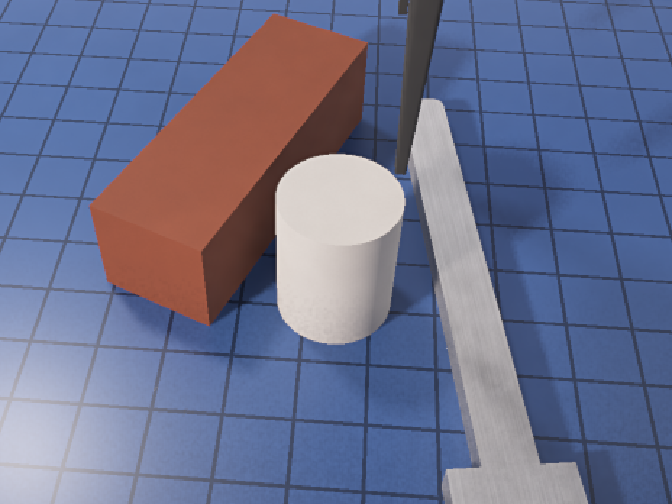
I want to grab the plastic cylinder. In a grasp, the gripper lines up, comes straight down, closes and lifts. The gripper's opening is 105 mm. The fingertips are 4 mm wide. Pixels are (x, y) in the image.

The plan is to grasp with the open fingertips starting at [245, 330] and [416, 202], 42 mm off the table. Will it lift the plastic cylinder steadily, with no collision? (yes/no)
yes
